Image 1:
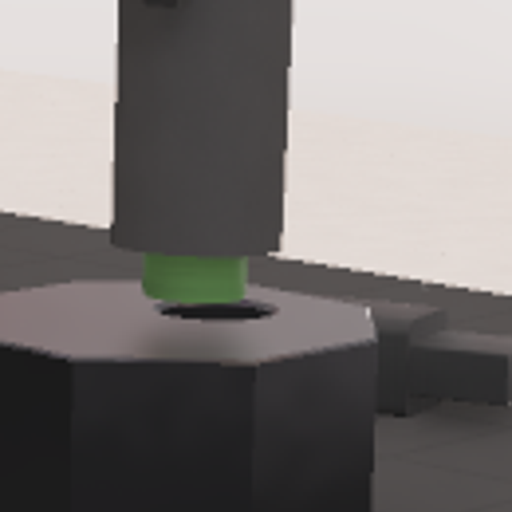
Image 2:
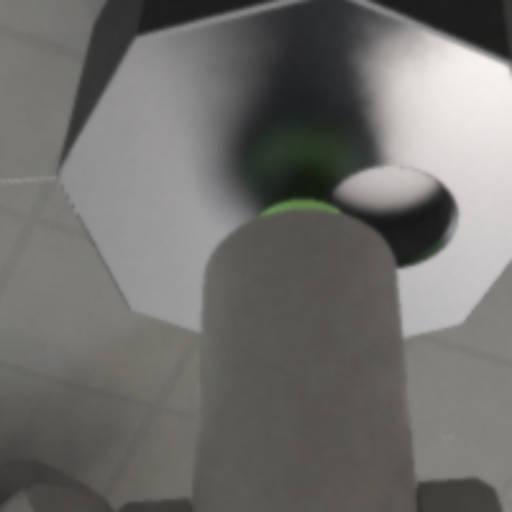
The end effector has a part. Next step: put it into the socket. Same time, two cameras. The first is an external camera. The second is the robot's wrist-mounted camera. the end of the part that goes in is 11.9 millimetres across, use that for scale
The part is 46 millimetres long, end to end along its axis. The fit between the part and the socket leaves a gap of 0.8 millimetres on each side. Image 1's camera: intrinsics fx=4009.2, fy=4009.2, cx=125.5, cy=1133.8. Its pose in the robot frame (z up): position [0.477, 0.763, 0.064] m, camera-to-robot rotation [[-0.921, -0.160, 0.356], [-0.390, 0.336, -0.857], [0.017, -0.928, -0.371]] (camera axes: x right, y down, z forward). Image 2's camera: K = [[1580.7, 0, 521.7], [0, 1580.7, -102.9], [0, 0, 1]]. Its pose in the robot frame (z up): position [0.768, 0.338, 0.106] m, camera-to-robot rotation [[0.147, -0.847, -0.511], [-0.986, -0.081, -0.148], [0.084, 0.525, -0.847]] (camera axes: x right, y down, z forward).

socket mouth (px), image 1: (215,309)
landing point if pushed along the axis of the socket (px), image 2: (301,221)
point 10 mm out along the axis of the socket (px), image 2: (390,287)
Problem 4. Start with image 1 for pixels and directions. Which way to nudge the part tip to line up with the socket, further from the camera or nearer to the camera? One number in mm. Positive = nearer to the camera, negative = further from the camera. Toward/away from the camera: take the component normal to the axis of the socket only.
-9.0
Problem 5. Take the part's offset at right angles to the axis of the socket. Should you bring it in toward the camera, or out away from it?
Out away from it
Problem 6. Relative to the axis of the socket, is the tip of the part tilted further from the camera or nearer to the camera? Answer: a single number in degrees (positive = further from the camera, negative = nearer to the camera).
-2.6
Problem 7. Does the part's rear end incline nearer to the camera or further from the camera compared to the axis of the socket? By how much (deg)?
2.6° further
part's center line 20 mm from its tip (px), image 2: (303,391)
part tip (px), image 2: (300,241)
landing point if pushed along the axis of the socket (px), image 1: (193,322)
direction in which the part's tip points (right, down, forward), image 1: [-0.03, 0.94, 0.33]
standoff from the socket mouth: 3.0 mm
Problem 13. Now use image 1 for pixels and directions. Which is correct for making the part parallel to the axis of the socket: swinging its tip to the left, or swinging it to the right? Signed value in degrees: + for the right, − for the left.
1.0
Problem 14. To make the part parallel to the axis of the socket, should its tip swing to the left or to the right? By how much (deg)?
1.0° right
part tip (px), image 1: (194,296)
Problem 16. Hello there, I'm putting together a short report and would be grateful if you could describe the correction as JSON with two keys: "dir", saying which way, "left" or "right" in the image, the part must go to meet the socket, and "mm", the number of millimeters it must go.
{"dir": "right", "mm": 2.6}
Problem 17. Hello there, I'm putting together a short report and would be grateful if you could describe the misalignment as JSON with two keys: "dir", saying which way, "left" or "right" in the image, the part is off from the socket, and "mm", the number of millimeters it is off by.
{"dir": "left", "mm": 2.6}
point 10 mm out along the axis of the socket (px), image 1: (218,222)
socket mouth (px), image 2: (389,219)
